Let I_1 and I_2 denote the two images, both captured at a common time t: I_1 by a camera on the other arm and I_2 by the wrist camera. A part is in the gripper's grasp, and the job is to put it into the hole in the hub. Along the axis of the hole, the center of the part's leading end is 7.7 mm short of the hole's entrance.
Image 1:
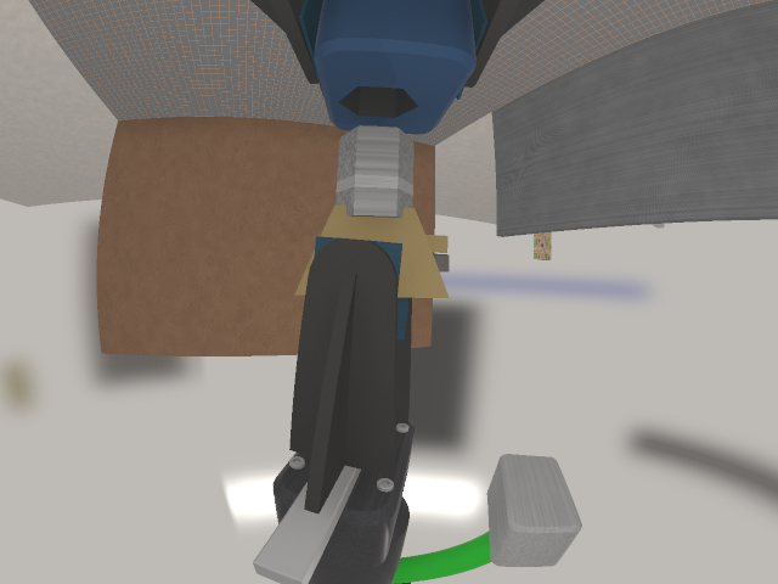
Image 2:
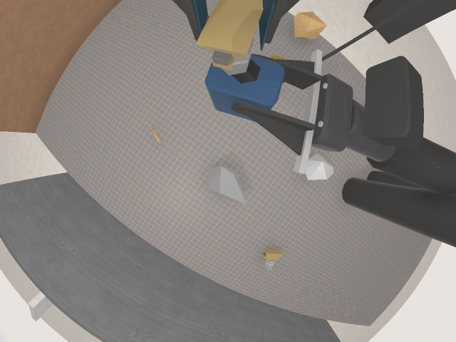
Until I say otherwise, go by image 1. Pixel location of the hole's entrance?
(378, 103)
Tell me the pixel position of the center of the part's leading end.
(377, 137)
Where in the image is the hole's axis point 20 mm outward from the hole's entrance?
(375, 170)
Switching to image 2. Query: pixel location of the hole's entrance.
(245, 70)
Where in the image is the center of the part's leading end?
(234, 62)
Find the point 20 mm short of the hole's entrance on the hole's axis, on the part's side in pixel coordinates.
(247, 55)
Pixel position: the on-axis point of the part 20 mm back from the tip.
(234, 45)
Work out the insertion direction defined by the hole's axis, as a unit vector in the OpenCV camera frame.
[0.03, -0.08, 1.00]
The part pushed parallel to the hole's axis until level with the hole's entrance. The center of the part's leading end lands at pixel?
(234, 67)
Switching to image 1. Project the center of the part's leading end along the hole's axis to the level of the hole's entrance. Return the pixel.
(378, 114)
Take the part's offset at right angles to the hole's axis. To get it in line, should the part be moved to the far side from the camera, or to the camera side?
To the camera side, 8.0 mm.
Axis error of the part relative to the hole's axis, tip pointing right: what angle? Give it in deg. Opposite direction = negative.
0
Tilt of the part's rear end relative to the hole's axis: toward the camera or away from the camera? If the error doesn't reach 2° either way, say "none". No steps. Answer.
none
